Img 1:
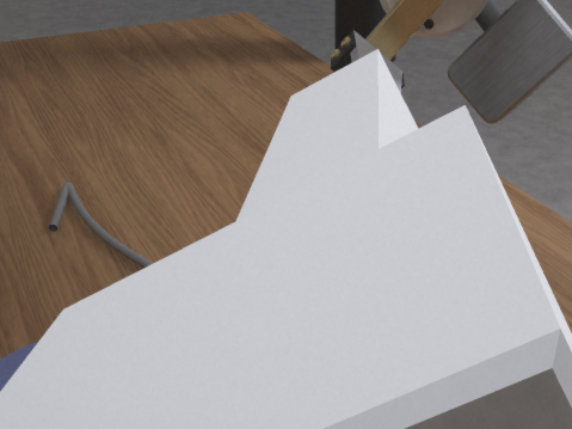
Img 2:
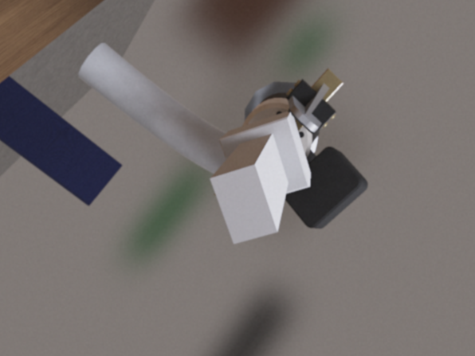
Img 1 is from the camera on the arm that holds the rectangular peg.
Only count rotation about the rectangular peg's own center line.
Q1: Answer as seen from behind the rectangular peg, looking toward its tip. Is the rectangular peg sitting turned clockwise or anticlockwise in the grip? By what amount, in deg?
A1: 30 degrees anticlockwise

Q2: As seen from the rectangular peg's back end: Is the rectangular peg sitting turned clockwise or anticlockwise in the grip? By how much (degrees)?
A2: 30 degrees anticlockwise

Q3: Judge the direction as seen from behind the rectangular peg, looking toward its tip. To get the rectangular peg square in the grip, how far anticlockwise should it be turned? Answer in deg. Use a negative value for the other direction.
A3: -30
